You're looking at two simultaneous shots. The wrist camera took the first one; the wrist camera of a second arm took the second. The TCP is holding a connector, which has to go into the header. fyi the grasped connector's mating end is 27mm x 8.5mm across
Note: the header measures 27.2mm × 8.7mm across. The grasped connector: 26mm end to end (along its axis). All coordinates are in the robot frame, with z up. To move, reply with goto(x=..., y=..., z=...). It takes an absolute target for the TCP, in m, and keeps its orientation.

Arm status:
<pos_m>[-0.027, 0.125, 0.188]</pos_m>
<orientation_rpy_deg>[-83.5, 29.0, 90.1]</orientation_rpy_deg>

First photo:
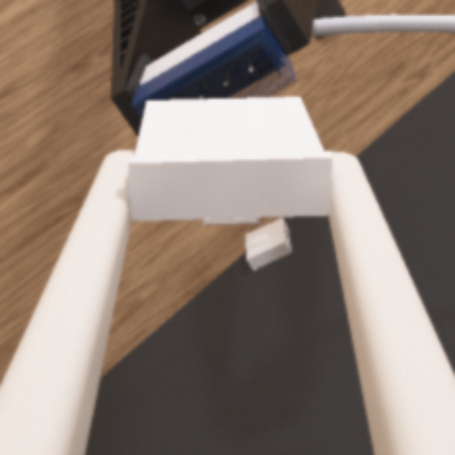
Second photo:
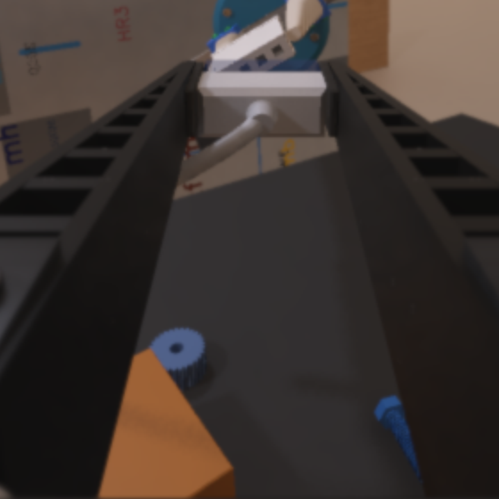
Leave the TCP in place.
goto(x=-0.027, y=0.125, z=0.188)
